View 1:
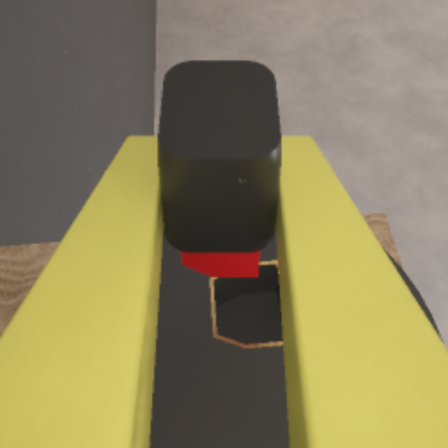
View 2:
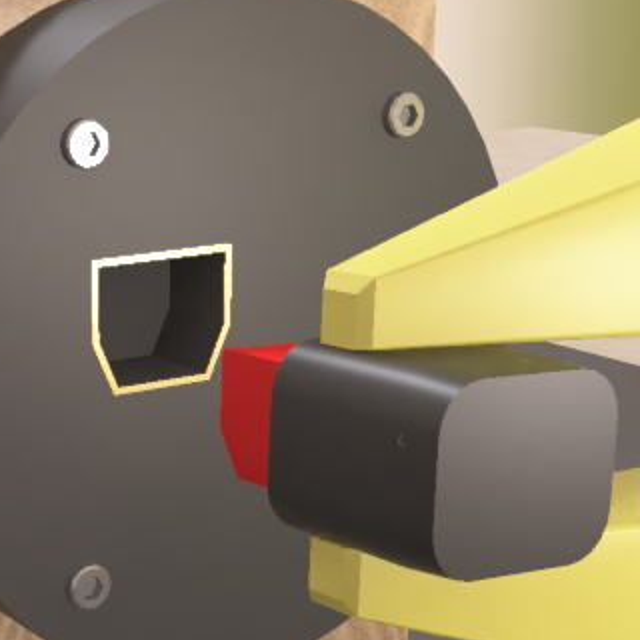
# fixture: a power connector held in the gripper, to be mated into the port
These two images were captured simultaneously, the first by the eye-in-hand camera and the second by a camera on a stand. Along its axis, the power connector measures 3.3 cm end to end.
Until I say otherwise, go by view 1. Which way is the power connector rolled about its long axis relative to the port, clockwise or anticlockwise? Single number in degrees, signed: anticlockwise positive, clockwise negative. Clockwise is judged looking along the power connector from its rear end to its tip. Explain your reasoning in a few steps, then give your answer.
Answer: Across its tip, its midline runs from (183, 237) to (256, 237)
Matched to the port, that would run from (183, 239) to (255, 235)
So it's rolled about 4° clockwise
So: -4
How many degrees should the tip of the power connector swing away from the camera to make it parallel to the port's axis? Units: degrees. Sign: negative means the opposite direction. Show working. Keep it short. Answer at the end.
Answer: Tip at (219, 237)
30 mm back along its center line: (219, 121)
If it were straight, that would be at (209, 120)
The difference has a component of 0.8 px nearer to the camera
At about 4.77 px/mm, that's 0.8 / 4.77 = 0.2 mm
Its rear end leans asin(0.2 / 30) = 0° that way
So: 0
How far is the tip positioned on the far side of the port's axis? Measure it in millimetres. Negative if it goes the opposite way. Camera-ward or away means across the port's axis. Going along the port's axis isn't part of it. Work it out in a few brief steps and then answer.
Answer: View 1: tip at (219, 237), port at (248, 303)
View 2: tip at (284, 408), port at (162, 320)
Let g be the gap along the axis, d the offset away from view 1's camera, and s the offset to the right in view 1
s ≈ -4.8 mm
In view 1 it looks 11.3 mm out along the axis: 0.48 g + 0.88 d + 0.03 s = 11.3
In view 2 it looks 14.3 mm out along the axis: 0.59 g - 0.76 d - 0.28 s = 14.3
Solving: g = 22.7 mm, d = 0.6 mm
So: +0.6
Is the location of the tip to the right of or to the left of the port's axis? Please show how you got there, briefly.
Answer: Tip at (219, 237), port at (248, 303)
Gap along the axis ≈ 22.8 mm
Pushed straight in, it lands at (225, 302)
Its miss has a component of 23.4 px to the left
Scale that way ≈ 4.9 px/mm
Offset = 23.4 / 4.9 = 4.8 mm
So: left
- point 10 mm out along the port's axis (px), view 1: (247, 276)
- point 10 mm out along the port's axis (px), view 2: (215, 337)
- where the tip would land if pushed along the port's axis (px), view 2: (158, 362)
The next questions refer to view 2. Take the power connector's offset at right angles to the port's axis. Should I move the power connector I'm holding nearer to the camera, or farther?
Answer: I should move it nearer.
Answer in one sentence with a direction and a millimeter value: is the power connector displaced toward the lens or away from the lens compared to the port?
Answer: It is displaced 1.3 mm away from the lens.
